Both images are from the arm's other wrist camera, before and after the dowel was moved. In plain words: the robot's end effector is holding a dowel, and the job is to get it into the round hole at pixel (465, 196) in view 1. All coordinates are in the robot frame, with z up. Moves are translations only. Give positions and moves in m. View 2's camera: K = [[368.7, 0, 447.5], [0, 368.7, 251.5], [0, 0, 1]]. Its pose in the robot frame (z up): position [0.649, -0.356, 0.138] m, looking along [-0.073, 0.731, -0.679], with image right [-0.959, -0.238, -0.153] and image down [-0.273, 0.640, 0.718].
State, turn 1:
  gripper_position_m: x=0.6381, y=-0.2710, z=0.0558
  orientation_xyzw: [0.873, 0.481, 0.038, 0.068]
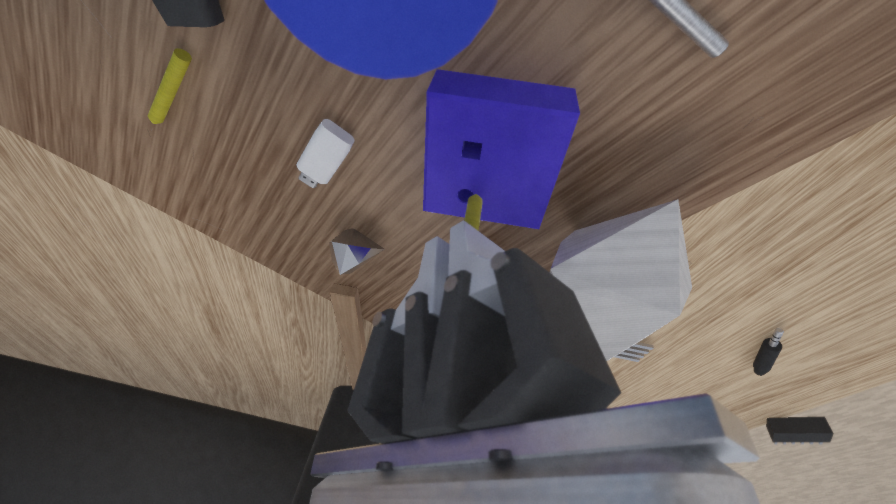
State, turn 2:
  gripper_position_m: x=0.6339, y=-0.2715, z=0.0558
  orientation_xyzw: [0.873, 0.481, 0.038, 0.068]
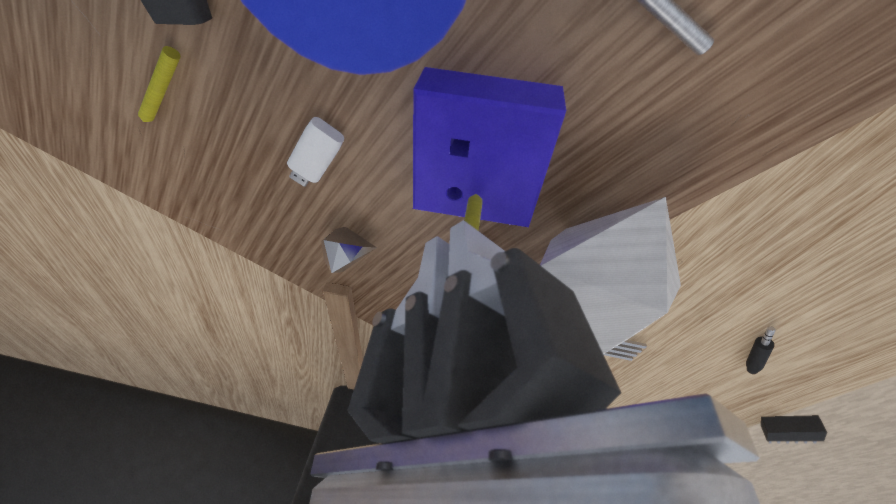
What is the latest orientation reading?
[0.873, 0.481, 0.038, 0.068]
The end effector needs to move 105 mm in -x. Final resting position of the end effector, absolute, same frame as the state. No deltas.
x=0.5289, y=-0.2715, z=0.0558
